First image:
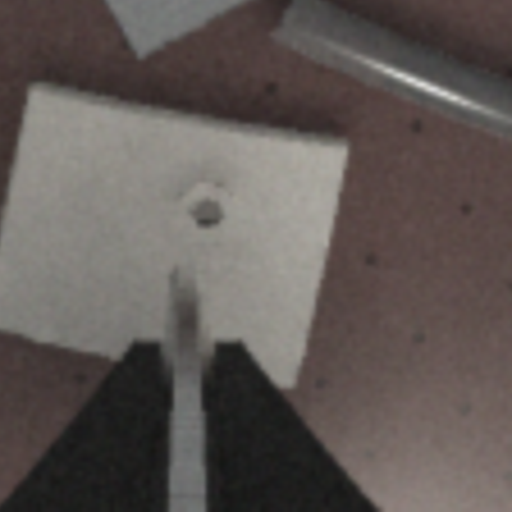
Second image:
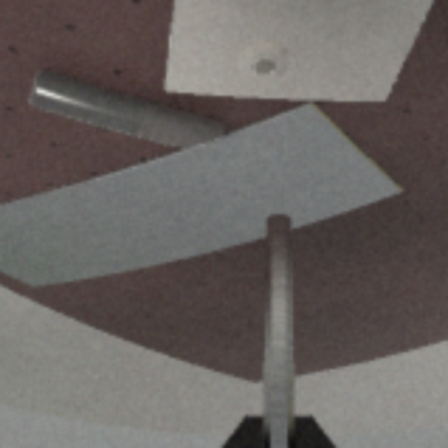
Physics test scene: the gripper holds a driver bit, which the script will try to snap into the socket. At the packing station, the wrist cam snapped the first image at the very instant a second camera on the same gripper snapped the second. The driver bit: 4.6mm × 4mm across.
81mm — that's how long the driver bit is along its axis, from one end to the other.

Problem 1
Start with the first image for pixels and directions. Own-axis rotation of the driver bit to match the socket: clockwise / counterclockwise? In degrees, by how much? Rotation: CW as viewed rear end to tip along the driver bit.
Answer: Hard to tell from this view: somewhere between 35° clockwise and 7° counterclockwise. A closer look or another angle would help.

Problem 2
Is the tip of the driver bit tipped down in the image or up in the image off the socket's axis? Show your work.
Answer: Tip at [187, 274]
50 mm back along its center line: [187, 409]
If it were straight, that would be at [135, 423]
The difference has a component of 15.3 px up in the image
At about 9.5 px/mm, that's 15.3 / 9.5 = 1.6 mm
Its rear end leans asin(1.6 / 50) = 2° that way, so its tip points down in the image
Final answer: down

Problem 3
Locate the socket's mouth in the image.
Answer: [206, 214]

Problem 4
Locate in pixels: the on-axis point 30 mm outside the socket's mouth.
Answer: [191, 261]

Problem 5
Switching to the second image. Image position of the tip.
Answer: [278, 217]

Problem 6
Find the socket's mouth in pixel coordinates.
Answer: [264, 67]

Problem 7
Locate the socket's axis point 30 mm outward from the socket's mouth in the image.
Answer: [276, 189]

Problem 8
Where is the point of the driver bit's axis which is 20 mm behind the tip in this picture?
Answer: [278, 322]

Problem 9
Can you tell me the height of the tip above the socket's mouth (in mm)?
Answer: 36.0

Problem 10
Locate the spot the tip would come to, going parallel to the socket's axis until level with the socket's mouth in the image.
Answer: [264, 66]

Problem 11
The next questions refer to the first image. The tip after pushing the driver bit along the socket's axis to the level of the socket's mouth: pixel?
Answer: [206, 215]

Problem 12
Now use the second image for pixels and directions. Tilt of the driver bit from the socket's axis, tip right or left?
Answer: right

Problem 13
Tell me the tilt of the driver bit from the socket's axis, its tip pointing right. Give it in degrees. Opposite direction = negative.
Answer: 5
